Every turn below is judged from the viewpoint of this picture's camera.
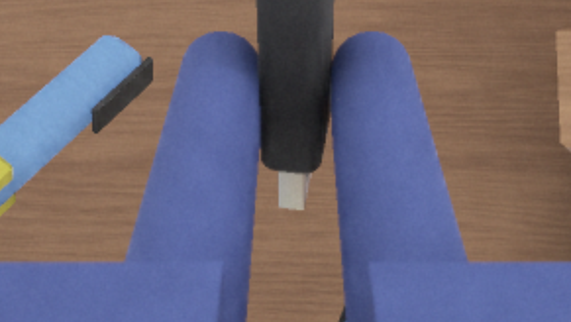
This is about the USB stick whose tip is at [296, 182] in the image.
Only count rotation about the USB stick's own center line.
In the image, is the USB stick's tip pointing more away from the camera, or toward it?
Away

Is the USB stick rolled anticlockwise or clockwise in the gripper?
Clockwise
